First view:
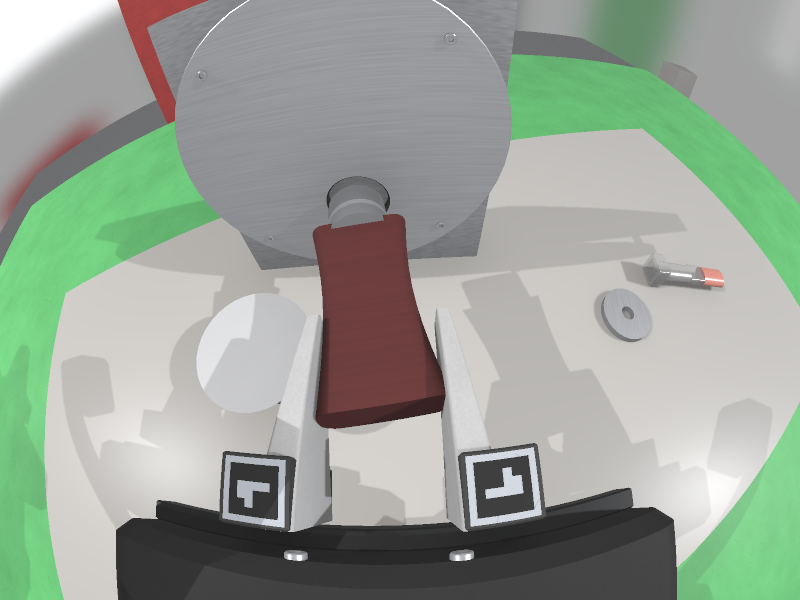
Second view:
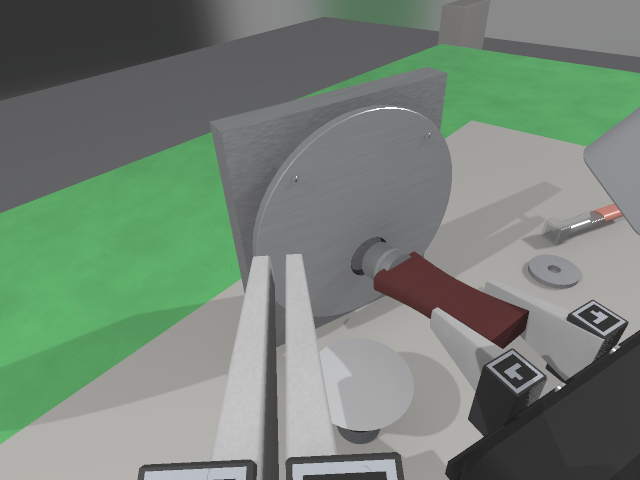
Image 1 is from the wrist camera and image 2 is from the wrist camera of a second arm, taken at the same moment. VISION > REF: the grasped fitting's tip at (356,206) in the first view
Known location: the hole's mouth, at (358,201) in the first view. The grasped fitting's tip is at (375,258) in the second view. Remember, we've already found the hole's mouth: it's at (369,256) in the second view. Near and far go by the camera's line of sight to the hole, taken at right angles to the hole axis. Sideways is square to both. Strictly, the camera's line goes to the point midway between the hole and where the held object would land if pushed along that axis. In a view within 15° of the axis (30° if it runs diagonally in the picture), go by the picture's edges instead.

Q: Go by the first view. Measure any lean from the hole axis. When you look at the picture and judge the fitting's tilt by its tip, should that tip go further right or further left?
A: The tip should go further right.
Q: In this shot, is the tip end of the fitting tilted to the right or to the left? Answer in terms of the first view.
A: It's tilted to the left.
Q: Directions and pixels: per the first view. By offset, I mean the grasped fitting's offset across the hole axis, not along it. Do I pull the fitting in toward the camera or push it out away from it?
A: Push it out away from the camera, 3 mm.
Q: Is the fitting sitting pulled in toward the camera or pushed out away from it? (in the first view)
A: Pulled in toward the camera, 3 mm.
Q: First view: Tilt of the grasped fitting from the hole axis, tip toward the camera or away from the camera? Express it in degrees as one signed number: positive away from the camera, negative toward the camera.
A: +7
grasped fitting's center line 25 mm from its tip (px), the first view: (361,244)
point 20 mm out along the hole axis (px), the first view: (356,233)
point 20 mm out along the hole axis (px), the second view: (388,273)
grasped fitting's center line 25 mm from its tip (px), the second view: (404,276)
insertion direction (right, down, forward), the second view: [-0.49, -0.50, 0.71]
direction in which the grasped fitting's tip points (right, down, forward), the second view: [-0.59, -0.38, 0.72]
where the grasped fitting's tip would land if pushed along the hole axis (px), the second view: (369,253)
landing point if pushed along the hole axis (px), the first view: (357,197)
